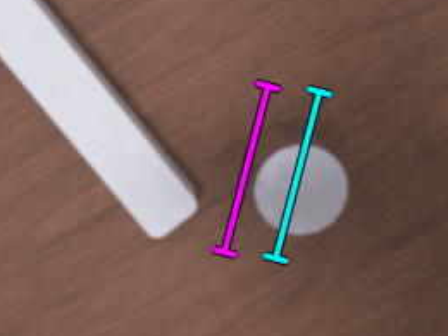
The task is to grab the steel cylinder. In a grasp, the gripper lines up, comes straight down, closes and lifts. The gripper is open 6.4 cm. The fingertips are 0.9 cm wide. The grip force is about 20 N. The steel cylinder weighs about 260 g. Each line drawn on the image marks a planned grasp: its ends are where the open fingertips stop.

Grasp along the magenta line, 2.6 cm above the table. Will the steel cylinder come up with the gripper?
No.
